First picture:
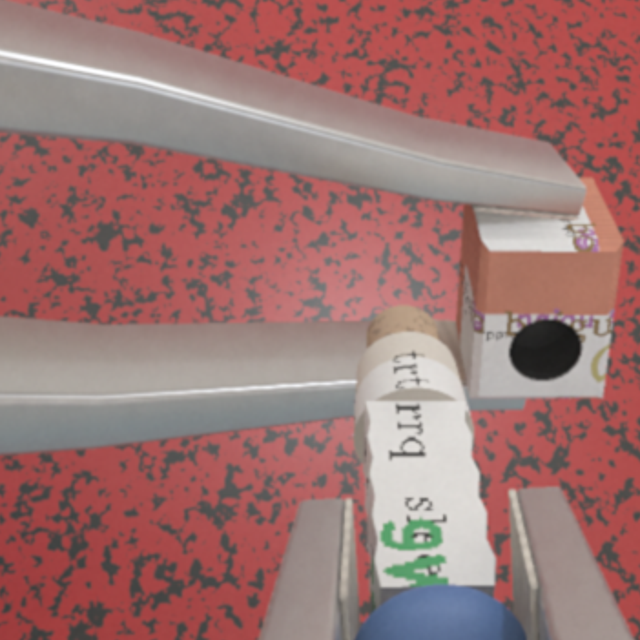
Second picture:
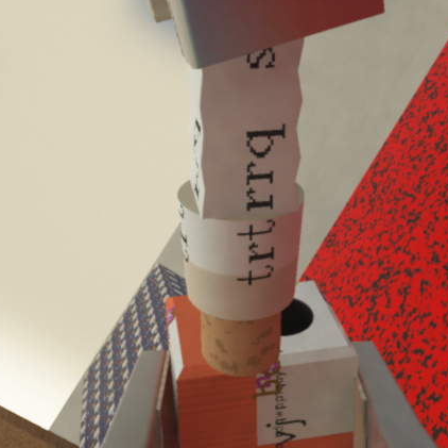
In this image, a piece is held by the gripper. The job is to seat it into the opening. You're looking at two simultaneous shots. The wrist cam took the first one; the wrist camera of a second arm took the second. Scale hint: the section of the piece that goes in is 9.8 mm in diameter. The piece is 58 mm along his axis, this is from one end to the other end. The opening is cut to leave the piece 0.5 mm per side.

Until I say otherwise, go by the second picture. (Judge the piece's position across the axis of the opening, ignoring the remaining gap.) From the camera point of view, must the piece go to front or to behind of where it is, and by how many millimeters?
To behind, 24.6 mm

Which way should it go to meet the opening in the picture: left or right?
Right

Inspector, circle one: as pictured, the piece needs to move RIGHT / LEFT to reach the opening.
Right
